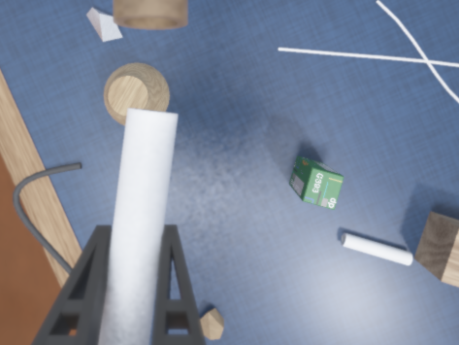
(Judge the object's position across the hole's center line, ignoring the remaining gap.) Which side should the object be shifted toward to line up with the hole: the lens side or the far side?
the lens side

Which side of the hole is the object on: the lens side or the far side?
the far side

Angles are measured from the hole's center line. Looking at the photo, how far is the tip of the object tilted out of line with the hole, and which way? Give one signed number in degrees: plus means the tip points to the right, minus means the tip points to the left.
7°
